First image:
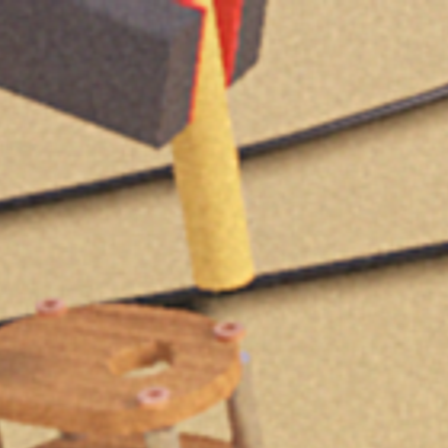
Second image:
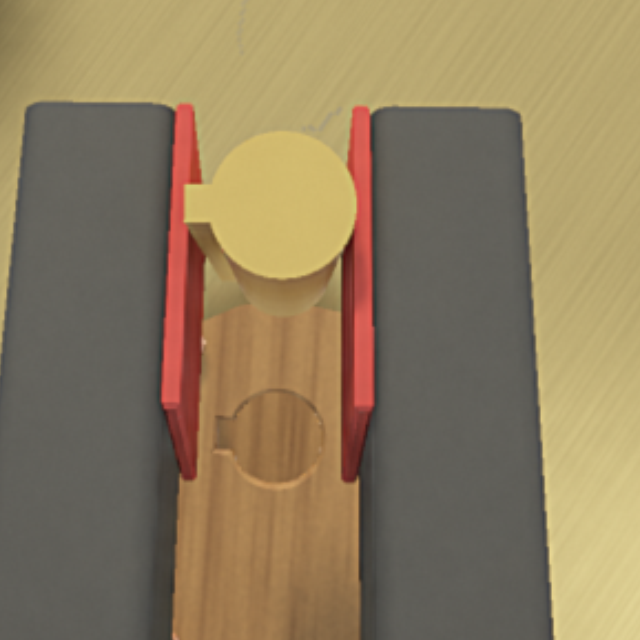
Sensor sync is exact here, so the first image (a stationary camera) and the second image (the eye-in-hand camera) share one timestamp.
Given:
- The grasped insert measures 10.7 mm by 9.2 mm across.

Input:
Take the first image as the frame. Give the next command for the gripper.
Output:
Roll the grasped insert 3° clockwise, as seen from its tail end. Move the grasped insert 14 mm left and 9 mm away from the camera. Then guide it straight in.
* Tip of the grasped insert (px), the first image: (223, 275)
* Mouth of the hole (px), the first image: (141, 360)
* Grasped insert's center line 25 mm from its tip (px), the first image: (198, 123)
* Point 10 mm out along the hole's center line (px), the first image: (131, 302)
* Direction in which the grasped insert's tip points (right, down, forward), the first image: [0.06, 0.85, 0.53]
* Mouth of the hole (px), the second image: (276, 438)
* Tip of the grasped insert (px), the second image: (283, 270)
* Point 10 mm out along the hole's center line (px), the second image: (275, 442)
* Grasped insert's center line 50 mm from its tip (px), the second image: (282, 208)
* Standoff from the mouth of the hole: 16 mm
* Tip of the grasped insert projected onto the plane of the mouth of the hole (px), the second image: (283, 281)
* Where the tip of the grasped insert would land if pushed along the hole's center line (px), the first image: (239, 372)
